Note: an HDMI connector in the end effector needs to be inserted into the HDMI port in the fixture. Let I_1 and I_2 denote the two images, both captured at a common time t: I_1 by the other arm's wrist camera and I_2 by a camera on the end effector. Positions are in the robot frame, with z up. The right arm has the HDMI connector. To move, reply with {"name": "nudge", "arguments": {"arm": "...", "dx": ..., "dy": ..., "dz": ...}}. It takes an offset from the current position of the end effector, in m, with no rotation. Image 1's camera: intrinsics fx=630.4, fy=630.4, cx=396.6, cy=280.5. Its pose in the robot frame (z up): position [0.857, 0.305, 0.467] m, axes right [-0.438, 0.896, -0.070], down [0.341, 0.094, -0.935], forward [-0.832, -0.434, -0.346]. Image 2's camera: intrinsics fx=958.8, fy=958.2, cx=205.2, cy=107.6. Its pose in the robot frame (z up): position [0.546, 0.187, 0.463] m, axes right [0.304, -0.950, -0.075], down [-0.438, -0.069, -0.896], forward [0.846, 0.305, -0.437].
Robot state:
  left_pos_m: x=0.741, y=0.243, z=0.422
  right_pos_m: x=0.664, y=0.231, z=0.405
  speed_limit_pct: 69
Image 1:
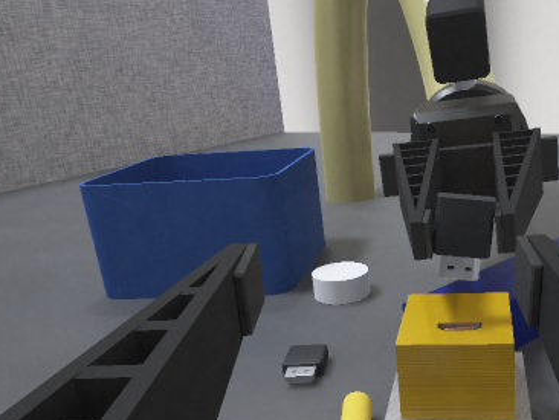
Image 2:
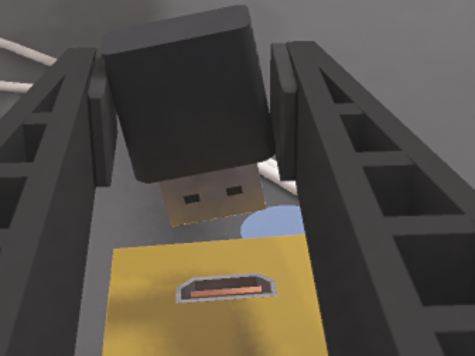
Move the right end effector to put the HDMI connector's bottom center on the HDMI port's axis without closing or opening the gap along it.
{"name": "nudge", "arguments": {"arm": "right", "dx": 0.004, "dy": 0.001, "dz": 0.000}}
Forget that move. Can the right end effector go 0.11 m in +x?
{"name": "nudge", "arguments": {"arm": "right", "dx": 0.110, "dy": 0.000, "dz": 0.000}}
